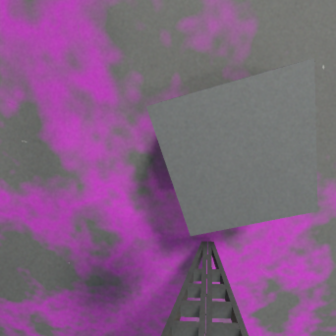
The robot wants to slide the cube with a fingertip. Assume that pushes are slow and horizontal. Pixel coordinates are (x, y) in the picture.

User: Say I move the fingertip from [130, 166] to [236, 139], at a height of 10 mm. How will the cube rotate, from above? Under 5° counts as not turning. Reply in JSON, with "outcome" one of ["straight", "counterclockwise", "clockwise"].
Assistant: {"outcome": "straight"}

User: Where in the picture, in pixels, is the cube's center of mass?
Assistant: [234, 146]
